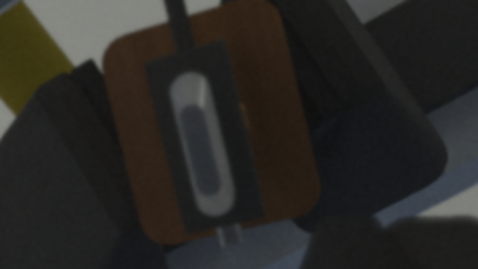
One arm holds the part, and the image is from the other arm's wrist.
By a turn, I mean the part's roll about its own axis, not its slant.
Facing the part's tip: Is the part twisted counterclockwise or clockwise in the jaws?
clockwise

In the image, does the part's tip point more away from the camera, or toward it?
toward

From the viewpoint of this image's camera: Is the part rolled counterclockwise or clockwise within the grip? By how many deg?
clockwise, 16.0°

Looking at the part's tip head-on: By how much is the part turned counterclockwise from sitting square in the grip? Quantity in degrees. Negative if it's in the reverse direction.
-16.0
